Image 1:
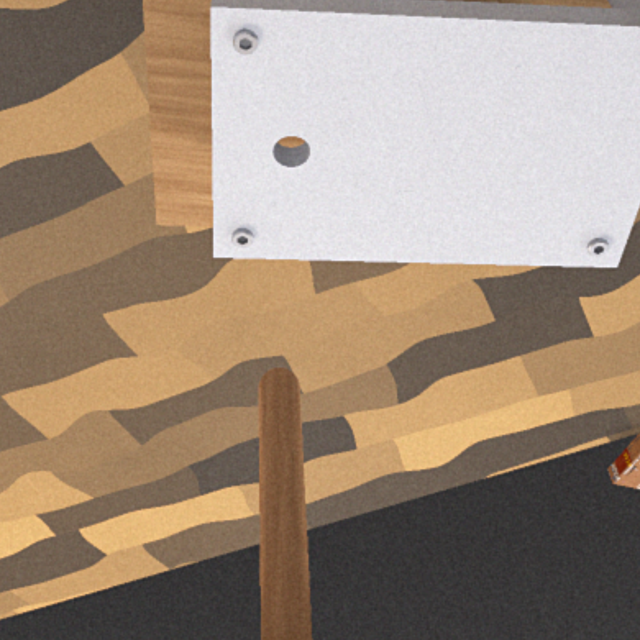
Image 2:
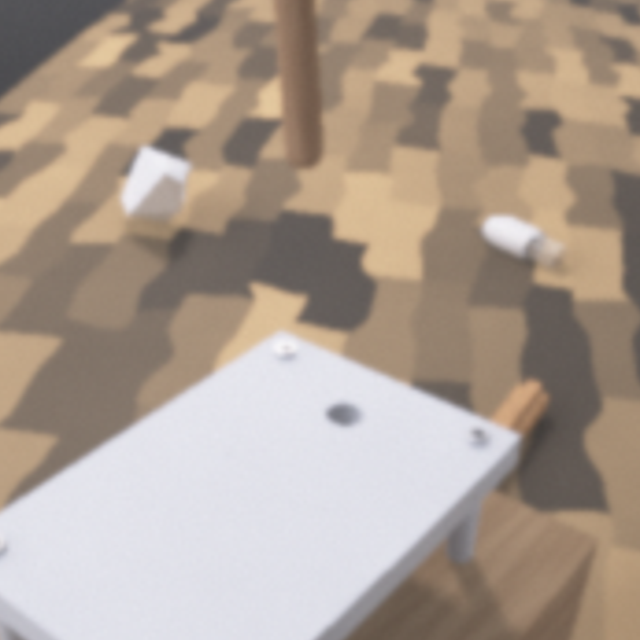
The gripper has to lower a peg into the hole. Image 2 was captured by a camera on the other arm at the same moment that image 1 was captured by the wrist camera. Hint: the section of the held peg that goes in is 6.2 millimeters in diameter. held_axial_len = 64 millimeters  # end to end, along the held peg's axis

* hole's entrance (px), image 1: [291, 151]
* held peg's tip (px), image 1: [278, 371]
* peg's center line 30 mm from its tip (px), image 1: [284, 559]
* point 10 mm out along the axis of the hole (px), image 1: [292, 185]
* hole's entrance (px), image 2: [345, 414]
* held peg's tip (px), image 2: [305, 168]
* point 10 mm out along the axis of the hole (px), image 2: [347, 366]
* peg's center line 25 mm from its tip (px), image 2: [295, 13]
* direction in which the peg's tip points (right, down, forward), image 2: [0.05, 0.87, 0.50]
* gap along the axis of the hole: 41.5 mm
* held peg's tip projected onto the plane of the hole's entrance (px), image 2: [299, 384]
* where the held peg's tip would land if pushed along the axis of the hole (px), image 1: [277, 203]
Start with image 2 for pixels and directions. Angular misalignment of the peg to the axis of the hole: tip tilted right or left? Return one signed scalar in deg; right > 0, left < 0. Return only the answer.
5
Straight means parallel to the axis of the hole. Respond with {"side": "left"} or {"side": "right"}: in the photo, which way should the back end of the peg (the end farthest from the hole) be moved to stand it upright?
{"side": "right"}
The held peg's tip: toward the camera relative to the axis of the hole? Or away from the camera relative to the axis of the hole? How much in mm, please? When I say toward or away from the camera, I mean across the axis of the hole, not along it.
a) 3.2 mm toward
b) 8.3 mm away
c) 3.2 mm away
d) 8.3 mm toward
b
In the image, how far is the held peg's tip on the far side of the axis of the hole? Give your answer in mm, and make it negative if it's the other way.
8.3
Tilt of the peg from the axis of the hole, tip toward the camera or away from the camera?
toward
